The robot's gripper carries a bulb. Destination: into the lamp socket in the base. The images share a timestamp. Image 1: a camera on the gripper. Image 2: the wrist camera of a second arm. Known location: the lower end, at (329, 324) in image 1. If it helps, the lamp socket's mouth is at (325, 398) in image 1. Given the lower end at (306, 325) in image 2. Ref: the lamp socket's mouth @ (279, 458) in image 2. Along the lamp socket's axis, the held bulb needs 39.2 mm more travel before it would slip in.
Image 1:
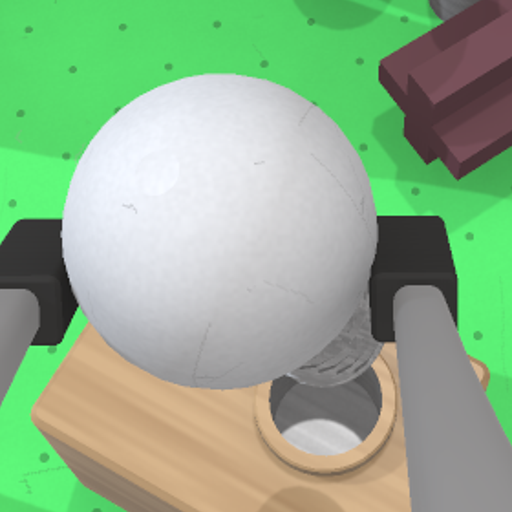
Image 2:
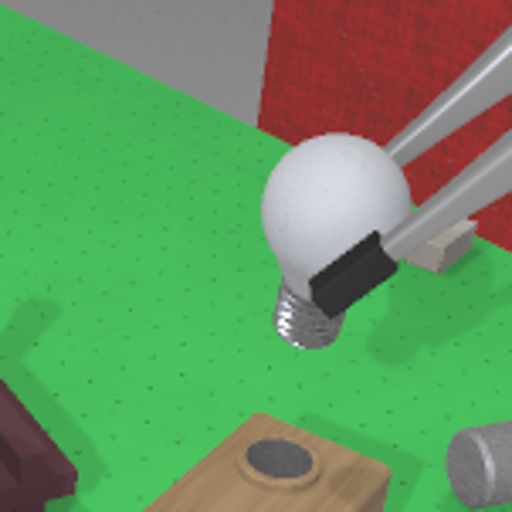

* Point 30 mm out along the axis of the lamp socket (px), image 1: (322, 338)
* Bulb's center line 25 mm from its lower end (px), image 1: (261, 264)
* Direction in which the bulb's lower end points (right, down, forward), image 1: [0.29, 0.43, 0.85]
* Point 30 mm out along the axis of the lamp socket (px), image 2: (296, 359)
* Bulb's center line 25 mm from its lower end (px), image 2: (326, 250)
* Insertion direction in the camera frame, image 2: [-0.12, 0.81, 0.58]
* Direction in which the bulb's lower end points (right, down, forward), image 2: [-0.14, 0.59, 0.79]
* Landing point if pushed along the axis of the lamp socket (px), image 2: (283, 456)
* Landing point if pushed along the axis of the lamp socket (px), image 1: (331, 405)
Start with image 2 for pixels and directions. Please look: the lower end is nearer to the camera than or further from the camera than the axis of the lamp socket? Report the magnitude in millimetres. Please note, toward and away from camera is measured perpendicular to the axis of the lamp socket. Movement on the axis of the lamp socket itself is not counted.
1.0 mm further
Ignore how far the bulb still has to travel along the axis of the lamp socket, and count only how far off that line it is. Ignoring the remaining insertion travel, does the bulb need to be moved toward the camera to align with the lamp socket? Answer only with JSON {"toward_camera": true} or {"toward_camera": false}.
{"toward_camera": true}
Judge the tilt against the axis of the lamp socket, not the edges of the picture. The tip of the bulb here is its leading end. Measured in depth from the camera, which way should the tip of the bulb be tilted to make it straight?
Toward the camera
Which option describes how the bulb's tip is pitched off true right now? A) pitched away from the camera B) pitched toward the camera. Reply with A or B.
A
